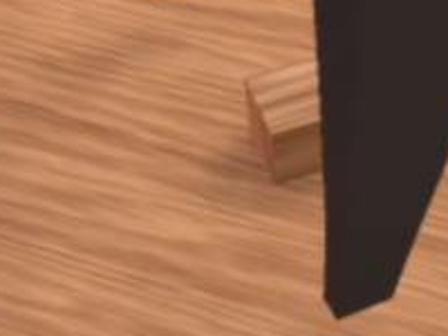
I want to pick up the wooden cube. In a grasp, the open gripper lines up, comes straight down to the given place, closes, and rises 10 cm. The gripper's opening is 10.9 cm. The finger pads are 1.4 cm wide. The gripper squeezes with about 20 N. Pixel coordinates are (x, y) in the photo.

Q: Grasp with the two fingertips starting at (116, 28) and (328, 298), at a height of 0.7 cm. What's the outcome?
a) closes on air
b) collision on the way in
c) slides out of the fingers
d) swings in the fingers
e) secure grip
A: a
